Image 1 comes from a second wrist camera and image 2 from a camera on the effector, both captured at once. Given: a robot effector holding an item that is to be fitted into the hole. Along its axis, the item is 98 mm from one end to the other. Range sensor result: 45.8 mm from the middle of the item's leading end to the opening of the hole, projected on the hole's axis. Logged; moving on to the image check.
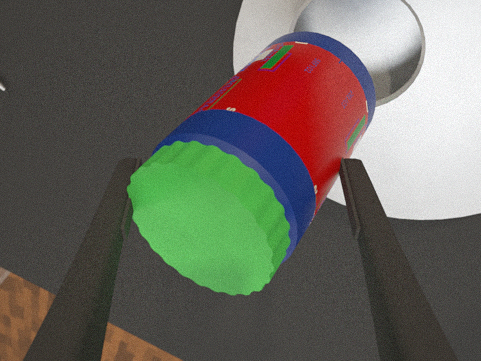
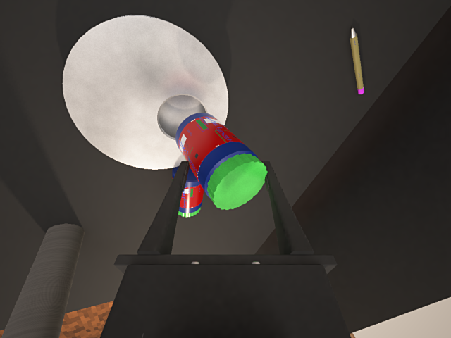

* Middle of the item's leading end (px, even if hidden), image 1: x=313, y=92
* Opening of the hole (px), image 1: x=353, y=51
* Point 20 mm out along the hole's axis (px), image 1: x=346, y=69
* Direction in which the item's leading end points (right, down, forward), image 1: [0.48, -0.58, 0.65]
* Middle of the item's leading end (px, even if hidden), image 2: x=198, y=135
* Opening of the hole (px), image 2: x=183, y=119
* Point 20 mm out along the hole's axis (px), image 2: x=186, y=126
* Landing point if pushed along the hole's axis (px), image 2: x=191, y=118
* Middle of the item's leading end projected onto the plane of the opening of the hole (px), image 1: x=333, y=47

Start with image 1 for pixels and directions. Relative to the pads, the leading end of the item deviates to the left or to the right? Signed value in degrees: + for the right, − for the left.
29

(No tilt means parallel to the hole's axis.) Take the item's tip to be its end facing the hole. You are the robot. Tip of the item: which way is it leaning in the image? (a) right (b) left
a

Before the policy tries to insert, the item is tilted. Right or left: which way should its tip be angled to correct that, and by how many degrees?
Left, 9 degrees
